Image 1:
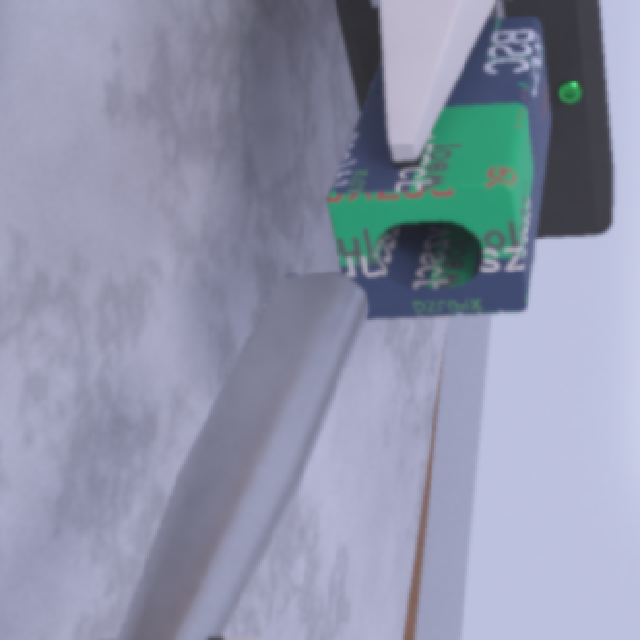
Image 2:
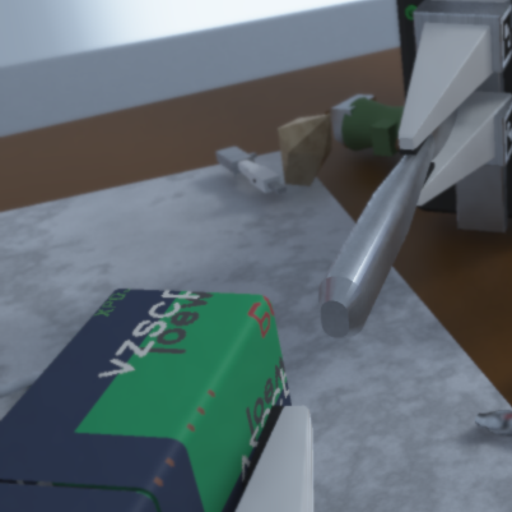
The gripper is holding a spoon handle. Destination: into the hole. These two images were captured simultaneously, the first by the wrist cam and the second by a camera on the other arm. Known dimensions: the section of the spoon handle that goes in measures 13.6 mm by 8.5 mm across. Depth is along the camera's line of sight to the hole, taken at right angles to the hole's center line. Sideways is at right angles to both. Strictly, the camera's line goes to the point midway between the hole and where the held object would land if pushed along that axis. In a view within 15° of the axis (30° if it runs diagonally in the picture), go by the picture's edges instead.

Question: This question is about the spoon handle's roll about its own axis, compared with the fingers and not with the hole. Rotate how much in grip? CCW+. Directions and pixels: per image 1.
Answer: -3°

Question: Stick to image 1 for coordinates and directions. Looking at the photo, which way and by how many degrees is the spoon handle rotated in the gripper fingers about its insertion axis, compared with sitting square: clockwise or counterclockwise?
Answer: counterclockwise, 3°

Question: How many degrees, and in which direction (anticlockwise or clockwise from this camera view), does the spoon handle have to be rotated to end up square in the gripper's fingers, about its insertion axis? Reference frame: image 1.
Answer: 3°, clockwise

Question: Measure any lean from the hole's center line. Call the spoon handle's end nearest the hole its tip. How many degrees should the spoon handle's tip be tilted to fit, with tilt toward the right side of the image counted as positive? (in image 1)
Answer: -3°

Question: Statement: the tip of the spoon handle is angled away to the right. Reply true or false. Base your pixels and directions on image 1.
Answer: true

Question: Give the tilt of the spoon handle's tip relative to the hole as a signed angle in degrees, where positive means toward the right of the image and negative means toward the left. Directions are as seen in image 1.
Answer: +3°

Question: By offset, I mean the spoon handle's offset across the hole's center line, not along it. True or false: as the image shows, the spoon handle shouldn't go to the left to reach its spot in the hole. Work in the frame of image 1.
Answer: True

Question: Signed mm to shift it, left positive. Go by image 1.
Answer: -12.8 mm

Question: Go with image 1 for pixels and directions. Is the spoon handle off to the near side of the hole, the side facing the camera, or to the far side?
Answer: near

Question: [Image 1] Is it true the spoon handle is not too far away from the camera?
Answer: Yes

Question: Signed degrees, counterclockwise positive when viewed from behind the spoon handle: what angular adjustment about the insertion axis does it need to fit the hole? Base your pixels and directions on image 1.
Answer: -3

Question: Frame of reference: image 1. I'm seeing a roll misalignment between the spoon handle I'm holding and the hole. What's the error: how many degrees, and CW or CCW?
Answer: 3° CCW
